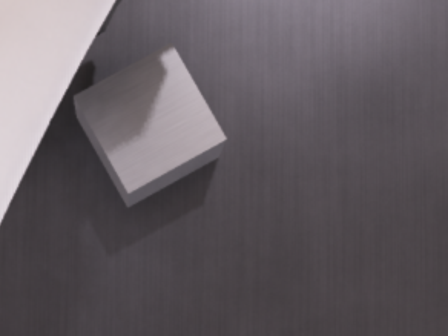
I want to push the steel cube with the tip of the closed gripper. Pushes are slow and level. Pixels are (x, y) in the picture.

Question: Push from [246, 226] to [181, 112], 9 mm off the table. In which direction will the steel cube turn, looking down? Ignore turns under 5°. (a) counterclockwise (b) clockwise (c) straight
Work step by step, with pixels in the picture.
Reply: In the picture, it goes mostly up.
The center of mass is at [148, 127]. Projected to the push's height, it's at [148, 133].
The push's line passes right of the center of mass.
Pushing up, right of the center of mass, turns it counterclockwise.
Answer: a
